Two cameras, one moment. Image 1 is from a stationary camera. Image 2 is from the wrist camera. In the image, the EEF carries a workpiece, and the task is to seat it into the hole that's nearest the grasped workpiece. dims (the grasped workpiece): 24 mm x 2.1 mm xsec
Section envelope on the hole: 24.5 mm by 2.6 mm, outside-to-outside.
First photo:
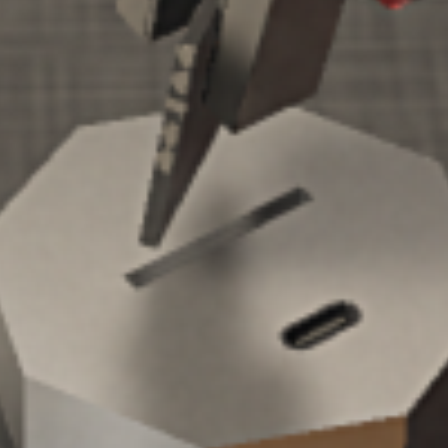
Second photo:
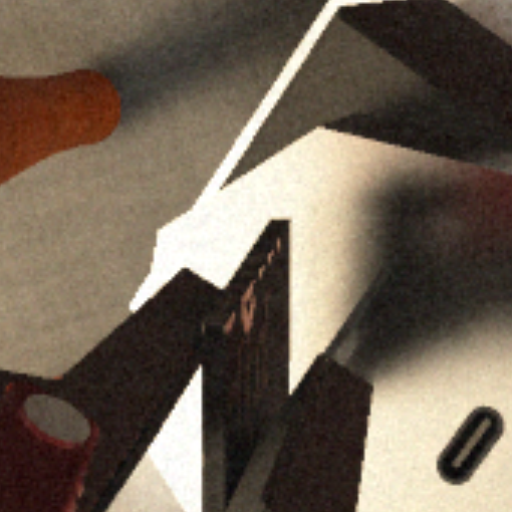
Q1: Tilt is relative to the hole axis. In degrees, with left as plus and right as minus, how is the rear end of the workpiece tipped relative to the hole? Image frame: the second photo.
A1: -9°
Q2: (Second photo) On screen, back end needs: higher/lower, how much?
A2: Higher, 5°
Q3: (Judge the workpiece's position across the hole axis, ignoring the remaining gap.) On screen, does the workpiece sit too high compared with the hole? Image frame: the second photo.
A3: Yes
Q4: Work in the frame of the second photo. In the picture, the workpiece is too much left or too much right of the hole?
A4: Too much left
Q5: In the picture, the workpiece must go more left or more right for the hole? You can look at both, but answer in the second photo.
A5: More right
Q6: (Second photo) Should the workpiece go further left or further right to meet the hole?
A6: right
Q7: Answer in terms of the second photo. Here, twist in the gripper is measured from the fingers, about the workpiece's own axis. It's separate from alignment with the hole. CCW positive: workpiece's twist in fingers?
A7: +32°
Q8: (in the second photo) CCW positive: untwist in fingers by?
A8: -32°
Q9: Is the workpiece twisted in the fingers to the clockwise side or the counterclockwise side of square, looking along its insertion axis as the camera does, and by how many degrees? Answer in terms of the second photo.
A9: the counterclockwise side, 32 degrees
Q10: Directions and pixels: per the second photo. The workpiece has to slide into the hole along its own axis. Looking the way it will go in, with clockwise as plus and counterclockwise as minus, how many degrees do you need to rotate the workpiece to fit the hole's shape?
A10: +32°
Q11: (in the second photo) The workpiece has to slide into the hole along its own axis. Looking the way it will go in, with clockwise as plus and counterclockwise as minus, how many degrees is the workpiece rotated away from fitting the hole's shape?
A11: -32°
